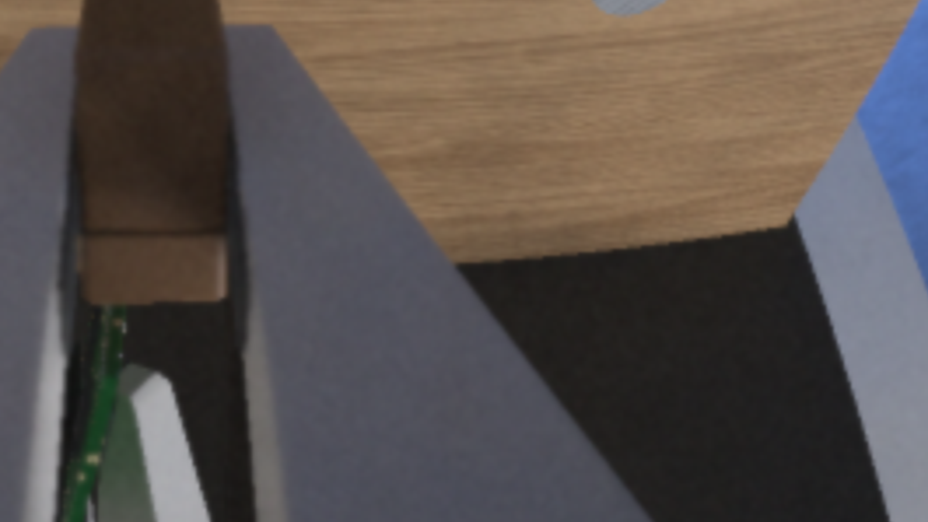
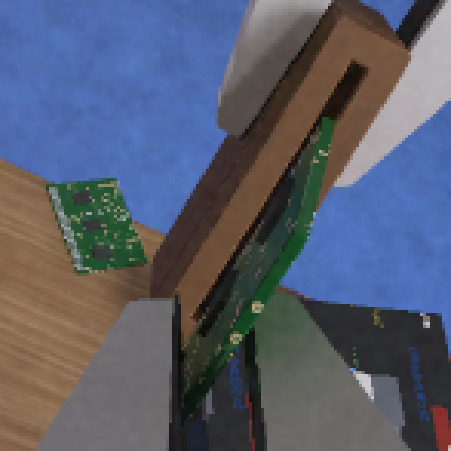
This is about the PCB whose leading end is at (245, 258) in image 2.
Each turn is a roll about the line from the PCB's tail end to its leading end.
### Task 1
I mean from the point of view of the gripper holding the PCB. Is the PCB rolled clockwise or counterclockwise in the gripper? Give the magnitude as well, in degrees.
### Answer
30° clockwise
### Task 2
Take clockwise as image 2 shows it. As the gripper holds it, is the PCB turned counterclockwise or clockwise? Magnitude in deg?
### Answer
30° clockwise
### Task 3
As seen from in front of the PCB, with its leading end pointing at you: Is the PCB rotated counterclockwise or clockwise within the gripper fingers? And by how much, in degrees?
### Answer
30° counterclockwise
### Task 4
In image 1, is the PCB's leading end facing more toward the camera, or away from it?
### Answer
Toward
